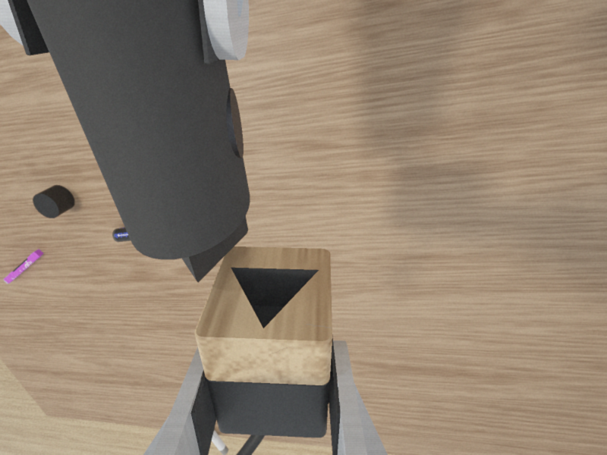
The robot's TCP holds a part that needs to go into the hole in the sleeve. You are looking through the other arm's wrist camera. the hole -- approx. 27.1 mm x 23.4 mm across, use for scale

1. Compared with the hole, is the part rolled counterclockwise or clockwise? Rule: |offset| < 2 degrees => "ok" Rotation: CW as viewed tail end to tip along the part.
Counterclockwise
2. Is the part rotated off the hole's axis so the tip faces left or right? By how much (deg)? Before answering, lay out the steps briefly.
Tip at x=205, y=251
50 mm back along its center line: x=157, y=83
If it were straight, that would be at x=173, y=82
The difference has a component of 16.2 px left
At about 4.44 px/mm, that's 16.2 / 4.44 = 3.6 mm
Its tail end leans asin(3.6 / 50) = 4° that way, so its tip points right
Answer: Right, 4 degrees
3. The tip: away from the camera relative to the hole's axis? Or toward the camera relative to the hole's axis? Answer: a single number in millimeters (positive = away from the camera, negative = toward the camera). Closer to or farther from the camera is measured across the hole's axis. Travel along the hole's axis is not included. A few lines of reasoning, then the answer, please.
Tip at x=205, y=251, hole at x=271, y=286
Gap along the axis ≈ 2.3 mm
Pushed straight in, it lands at x=207, y=256
Its miss has a component of 38.6 px away from the camera
Scale that way ≈ 2.09 px/mm
Offset = 38.6 / 2.09 = 18.5 mm
Answer: 18.5
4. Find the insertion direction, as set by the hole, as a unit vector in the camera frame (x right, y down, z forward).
[0.00, 0.84, 0.54]
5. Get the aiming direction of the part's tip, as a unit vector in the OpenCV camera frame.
[0.07, 0.83, 0.56]
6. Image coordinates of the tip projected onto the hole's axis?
x=270, y=280
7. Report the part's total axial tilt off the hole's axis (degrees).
4 degrees
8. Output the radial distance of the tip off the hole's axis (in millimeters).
25.5 mm
